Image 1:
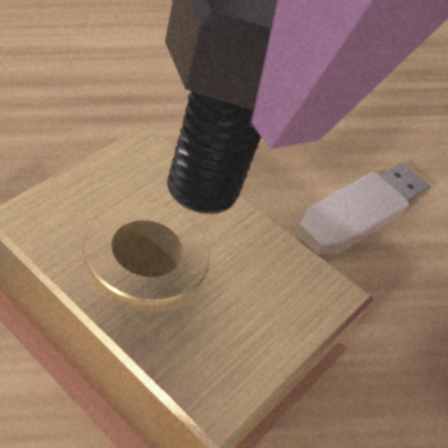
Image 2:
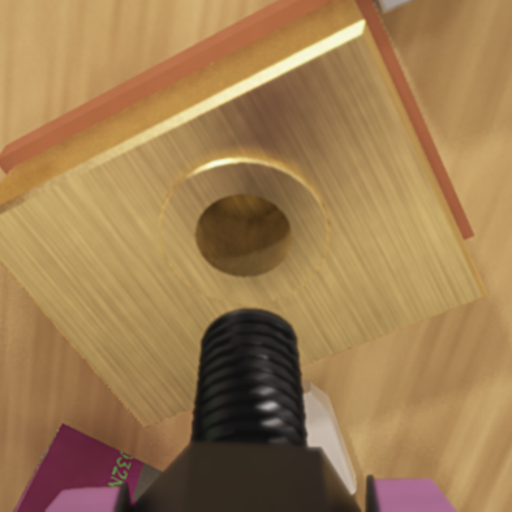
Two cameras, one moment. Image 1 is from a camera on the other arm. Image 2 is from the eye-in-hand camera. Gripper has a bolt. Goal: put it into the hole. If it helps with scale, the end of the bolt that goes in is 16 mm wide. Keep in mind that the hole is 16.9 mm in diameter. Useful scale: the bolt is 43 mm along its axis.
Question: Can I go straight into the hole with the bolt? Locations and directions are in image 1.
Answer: No. Swing the bolt's tail end 2.4 degrees closer to the camera, pivoting on its tip. Shift the bolt 8.2 mm left and 6.7 mm closer to the camera. Then guide it straight in.
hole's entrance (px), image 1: [147, 247]
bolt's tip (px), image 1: [202, 190]
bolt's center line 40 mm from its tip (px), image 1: [260, 7]
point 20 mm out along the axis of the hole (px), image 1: [162, 186]
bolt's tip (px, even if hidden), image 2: [249, 344]
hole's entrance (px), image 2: [243, 237]
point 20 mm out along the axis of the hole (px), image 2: [236, 309]
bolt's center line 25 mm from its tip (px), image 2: [248, 480]
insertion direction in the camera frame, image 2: [0.01, -0.47, 0.88]
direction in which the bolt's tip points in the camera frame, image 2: [-0.03, -0.49, 0.87]
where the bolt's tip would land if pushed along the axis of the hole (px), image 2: [253, 286]
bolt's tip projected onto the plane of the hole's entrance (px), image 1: [186, 236]
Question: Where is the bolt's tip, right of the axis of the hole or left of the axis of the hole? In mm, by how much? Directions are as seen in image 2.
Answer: right, 2.4 mm
